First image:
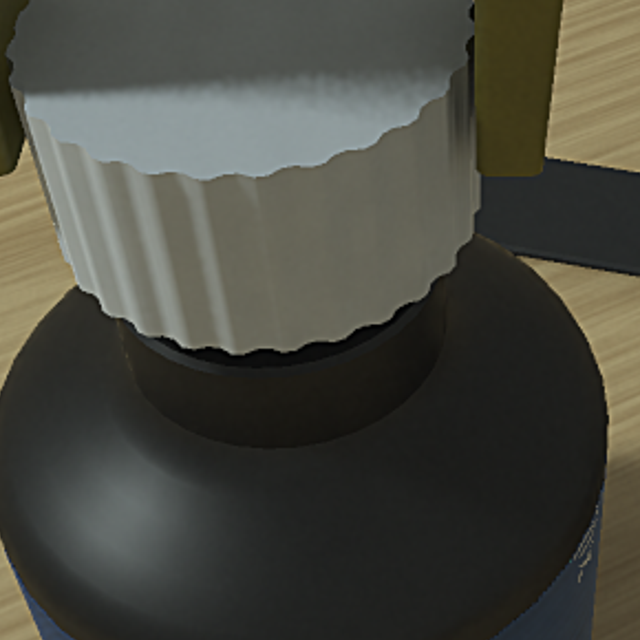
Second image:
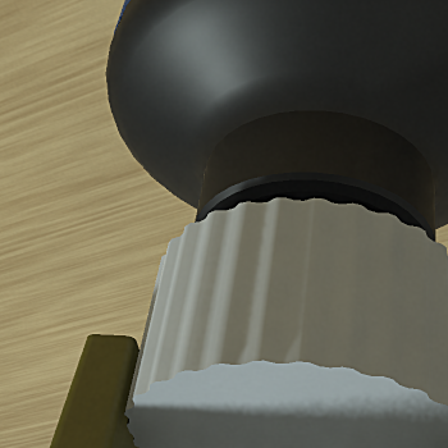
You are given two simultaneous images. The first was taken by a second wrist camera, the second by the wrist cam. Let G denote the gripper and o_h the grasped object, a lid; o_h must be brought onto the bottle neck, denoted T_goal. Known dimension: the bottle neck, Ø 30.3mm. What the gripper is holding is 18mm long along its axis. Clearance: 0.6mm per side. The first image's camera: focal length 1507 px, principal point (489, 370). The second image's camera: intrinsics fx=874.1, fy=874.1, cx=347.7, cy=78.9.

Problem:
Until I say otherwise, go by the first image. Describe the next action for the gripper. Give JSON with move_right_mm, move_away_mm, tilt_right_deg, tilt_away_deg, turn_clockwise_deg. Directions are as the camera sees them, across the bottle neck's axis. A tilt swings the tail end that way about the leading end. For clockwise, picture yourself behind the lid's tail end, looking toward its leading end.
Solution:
{"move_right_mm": -0.3, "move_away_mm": -0.3, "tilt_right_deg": 0, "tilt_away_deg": 0, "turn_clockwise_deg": 0}

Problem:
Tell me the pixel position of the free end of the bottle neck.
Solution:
(275, 247)

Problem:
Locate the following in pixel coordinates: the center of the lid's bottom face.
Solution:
(271, 199)

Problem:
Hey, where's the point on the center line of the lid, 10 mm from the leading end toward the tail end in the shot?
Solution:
(256, 108)

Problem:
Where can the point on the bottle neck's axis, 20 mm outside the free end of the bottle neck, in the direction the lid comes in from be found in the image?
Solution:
(247, 66)

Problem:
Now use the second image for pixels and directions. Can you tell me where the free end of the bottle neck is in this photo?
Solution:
(314, 251)

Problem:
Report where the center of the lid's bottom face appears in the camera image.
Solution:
(312, 289)

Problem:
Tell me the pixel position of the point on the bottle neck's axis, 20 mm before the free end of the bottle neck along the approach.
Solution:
(300, 408)

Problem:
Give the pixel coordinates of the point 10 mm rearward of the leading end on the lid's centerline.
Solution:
(305, 368)

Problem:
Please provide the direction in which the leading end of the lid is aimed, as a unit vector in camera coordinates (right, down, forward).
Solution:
[0.05, -0.71, 0.70]

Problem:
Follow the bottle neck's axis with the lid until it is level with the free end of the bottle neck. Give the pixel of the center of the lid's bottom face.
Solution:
(315, 250)

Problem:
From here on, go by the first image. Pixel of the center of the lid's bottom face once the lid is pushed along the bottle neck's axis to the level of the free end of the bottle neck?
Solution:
(278, 244)
